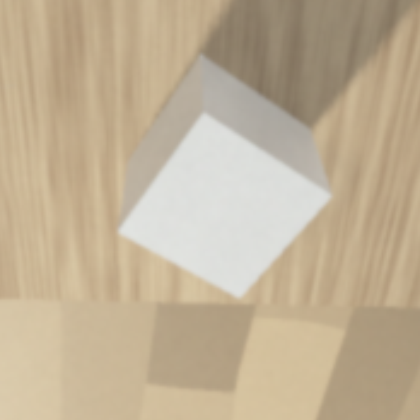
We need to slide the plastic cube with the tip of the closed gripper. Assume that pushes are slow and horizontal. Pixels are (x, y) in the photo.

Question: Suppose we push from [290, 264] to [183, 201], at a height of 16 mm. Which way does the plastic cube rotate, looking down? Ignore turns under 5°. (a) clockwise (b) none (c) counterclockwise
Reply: a
